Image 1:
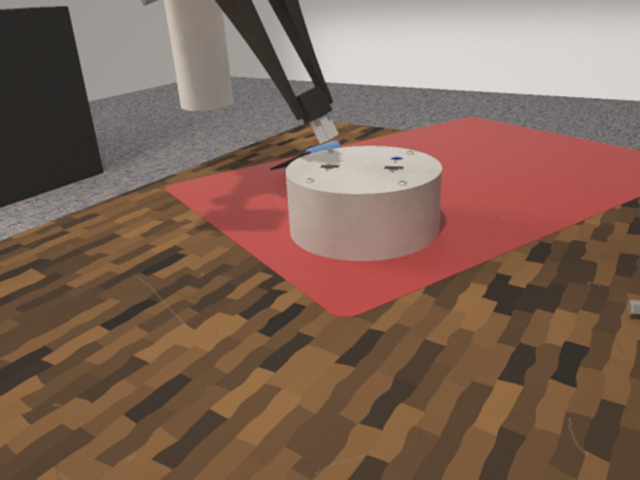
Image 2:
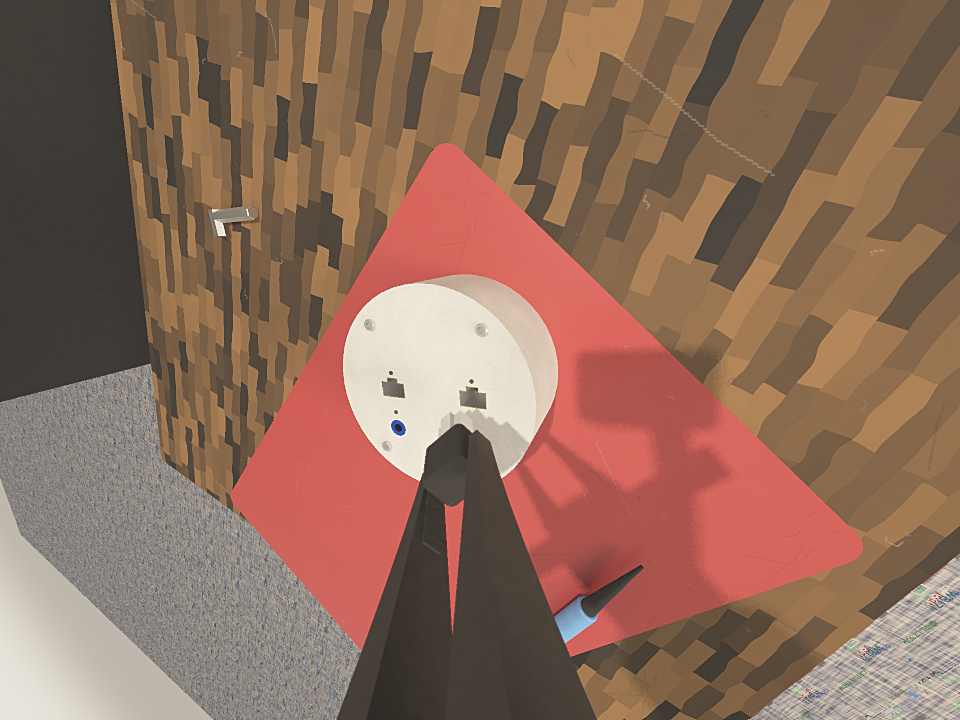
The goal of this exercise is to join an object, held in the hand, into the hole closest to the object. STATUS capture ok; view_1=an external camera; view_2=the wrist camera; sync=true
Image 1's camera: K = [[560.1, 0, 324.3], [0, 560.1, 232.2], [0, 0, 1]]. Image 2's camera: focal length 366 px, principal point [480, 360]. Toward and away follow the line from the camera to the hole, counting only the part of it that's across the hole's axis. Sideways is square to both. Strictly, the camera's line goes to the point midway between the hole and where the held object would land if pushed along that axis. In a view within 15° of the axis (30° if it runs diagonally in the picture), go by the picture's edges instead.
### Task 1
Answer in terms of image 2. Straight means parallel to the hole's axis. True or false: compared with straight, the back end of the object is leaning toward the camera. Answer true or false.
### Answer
true

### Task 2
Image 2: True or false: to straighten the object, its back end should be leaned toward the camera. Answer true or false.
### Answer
false

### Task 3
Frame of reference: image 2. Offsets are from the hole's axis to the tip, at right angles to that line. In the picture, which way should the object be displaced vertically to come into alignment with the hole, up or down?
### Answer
Up

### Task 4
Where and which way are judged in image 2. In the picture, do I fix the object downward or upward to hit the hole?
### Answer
Fix it upward in the picture.

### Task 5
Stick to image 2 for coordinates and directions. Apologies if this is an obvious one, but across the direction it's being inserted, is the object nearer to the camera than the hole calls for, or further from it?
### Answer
further

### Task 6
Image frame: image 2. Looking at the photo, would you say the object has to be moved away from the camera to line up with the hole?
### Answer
No

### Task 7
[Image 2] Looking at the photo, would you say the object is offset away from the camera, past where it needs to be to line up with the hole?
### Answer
Yes

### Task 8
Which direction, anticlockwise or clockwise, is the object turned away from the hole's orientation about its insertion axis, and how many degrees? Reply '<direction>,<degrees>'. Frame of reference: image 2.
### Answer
anticlockwise,38

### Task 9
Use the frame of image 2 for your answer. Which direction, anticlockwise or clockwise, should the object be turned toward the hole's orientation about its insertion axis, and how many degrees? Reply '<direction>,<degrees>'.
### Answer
clockwise,38

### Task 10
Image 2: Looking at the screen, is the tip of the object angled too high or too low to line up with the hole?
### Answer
Too high

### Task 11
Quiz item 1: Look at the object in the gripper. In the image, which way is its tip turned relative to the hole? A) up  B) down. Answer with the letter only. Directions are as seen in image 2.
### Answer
A

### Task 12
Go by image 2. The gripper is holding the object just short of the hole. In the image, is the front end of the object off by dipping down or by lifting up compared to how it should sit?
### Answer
up
